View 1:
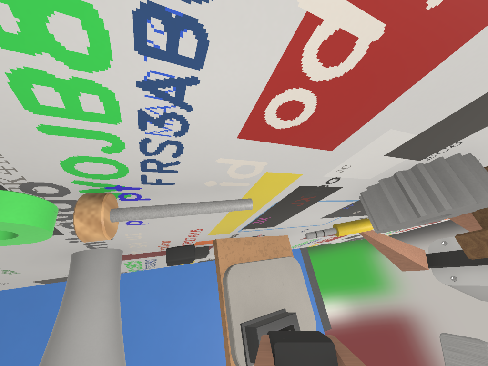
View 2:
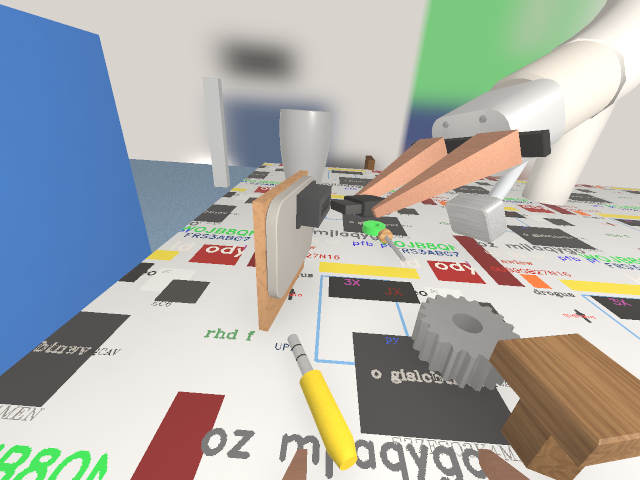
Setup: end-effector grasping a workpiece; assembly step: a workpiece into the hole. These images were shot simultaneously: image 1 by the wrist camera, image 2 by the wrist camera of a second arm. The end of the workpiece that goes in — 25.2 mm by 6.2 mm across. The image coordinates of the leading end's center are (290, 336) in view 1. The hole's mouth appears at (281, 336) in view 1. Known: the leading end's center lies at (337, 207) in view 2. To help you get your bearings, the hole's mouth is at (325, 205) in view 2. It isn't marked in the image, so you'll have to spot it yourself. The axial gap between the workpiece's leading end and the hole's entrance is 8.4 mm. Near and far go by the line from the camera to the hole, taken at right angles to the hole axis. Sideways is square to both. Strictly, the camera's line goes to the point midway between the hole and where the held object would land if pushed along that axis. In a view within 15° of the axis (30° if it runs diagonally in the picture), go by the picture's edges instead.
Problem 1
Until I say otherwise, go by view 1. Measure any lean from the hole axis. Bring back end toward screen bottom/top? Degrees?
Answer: Toward screen top, 11°
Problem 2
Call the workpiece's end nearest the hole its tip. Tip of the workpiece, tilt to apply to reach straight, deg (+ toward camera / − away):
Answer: 32°
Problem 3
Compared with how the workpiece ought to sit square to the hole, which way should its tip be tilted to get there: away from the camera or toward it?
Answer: Toward it
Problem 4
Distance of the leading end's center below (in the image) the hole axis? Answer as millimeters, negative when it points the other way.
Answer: -0.2
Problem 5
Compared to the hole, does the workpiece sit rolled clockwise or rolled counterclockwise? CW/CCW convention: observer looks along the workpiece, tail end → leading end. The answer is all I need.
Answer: clockwise
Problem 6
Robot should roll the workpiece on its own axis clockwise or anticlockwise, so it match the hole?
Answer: anticlockwise
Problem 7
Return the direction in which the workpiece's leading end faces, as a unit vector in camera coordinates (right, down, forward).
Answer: [-0.01, 0.43, 0.90]
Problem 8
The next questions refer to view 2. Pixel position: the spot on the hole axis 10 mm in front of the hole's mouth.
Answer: (339, 207)
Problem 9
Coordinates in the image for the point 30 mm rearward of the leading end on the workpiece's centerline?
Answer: (375, 204)
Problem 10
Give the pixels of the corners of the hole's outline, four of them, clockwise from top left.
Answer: (329, 195), (329, 204), (321, 216), (321, 206)
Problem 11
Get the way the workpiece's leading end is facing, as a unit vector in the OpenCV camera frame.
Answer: [-0.94, 0.11, -0.33]
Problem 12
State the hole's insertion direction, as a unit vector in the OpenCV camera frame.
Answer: [-0.97, -0.15, 0.18]
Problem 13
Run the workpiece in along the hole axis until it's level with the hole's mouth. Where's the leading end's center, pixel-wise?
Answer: (325, 205)
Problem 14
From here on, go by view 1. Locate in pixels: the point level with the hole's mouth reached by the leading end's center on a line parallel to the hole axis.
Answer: (281, 335)
